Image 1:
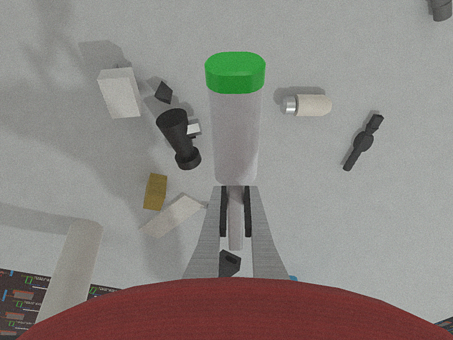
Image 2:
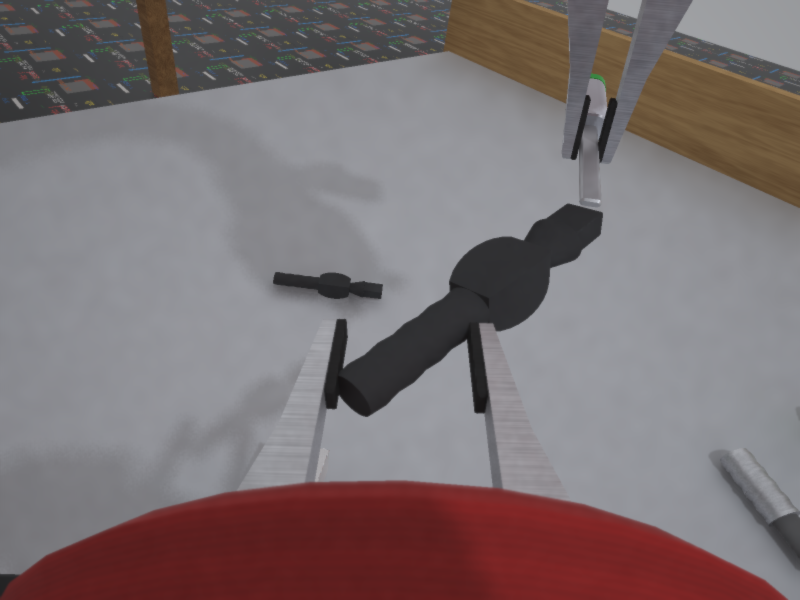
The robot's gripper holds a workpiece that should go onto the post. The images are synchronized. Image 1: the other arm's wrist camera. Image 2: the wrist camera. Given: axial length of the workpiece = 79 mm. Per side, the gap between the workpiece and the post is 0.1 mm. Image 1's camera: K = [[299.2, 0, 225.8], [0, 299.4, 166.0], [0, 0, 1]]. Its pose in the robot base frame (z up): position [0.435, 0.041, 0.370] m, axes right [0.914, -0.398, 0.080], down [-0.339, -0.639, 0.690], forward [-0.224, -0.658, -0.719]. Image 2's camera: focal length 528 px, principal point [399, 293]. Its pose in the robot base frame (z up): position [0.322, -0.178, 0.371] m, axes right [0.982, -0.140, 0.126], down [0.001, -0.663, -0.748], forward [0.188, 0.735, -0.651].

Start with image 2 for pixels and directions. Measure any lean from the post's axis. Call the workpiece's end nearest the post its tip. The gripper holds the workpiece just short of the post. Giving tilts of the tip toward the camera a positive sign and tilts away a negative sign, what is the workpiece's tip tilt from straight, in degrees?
-9.4°
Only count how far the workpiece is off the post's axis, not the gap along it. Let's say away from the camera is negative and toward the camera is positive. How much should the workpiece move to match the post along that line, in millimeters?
-1 mm
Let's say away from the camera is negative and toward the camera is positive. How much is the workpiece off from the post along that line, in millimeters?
+1 mm
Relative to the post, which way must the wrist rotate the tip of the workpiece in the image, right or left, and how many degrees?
Left, 29.2 degrees
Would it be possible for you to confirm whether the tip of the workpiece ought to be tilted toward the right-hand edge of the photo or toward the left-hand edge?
It ought to be tilted toward the left-hand edge.
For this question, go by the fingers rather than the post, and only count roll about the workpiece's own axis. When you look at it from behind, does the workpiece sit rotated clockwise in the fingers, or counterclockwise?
counterclockwise
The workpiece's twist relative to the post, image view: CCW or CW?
CCW
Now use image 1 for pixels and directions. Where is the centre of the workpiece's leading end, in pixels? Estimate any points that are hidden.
[231, 259]
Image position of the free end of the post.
[235, 248]
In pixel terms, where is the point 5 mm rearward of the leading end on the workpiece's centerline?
[225, 264]
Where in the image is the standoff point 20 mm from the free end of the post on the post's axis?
[235, 269]
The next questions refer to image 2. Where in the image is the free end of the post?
[590, 203]
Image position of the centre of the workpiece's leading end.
[584, 218]
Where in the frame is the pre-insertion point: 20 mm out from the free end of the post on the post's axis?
[591, 248]
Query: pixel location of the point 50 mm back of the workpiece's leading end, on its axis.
[458, 314]
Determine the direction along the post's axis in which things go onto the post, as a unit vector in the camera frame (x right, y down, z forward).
[0.24, -0.66, 0.72]
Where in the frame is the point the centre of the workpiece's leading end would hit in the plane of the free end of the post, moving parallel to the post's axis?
[583, 200]
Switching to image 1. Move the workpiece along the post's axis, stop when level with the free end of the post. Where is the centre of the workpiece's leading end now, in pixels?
[231, 250]
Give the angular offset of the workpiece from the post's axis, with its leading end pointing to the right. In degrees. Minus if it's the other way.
30.5
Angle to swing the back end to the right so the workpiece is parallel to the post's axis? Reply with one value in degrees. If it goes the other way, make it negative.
30.5
